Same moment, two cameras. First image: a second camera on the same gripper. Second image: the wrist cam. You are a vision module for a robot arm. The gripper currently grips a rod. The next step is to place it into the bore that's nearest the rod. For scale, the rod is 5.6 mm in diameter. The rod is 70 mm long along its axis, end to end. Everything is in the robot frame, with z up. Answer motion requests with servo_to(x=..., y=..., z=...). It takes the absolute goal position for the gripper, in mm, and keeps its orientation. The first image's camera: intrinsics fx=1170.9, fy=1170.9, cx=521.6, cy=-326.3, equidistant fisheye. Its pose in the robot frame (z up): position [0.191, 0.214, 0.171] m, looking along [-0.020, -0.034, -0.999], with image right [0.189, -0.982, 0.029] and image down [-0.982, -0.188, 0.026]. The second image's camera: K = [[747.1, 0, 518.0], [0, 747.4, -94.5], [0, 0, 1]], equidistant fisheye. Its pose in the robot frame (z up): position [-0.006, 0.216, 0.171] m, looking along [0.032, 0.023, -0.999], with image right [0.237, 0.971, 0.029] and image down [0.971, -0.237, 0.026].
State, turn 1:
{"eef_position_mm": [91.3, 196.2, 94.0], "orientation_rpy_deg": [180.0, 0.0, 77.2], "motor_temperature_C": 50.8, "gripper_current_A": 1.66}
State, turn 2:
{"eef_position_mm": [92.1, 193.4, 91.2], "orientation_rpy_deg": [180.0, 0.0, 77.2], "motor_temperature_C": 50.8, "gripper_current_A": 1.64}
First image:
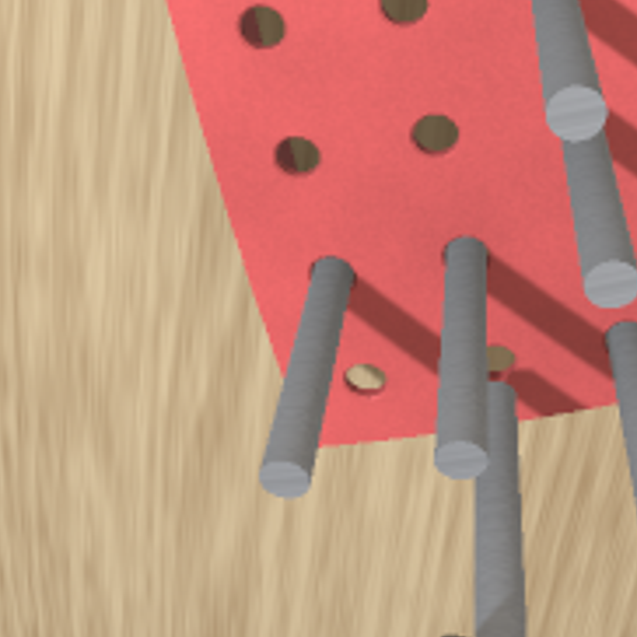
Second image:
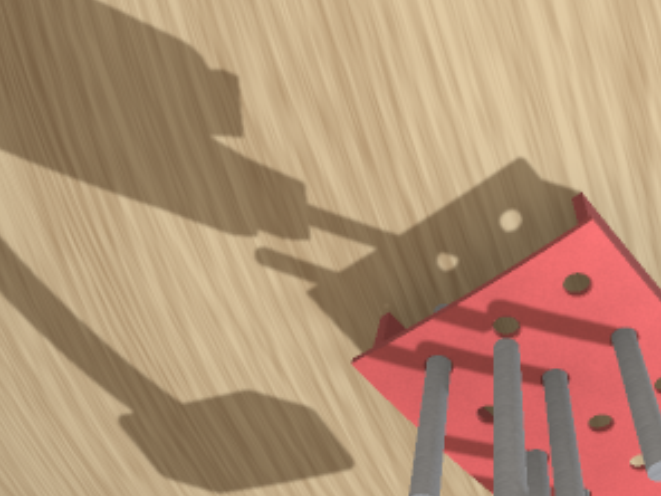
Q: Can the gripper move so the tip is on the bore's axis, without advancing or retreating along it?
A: servo_to(x=92.2, y=193.5, z=91.2)
